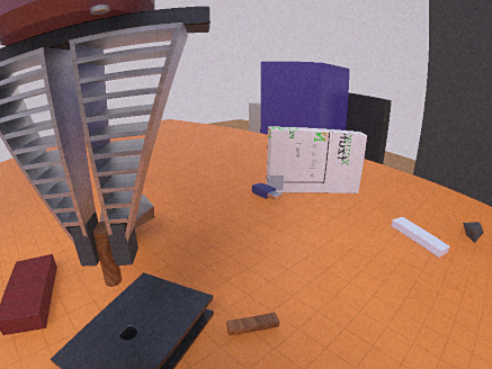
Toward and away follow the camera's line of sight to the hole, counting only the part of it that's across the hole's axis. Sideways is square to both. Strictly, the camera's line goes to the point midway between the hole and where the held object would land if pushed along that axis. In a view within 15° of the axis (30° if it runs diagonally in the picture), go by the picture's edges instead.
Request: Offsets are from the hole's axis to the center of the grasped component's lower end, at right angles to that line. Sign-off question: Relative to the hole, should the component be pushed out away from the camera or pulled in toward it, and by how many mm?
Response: In toward the camera, 3.4 mm

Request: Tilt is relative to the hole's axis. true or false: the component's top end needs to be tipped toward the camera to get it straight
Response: false

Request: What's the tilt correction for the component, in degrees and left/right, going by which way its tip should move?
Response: 2.3° right

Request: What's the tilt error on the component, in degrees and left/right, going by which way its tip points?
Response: 2.3° left

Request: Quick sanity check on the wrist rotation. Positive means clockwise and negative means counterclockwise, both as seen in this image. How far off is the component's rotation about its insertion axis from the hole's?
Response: -28.5°

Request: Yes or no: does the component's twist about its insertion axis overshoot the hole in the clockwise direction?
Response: No
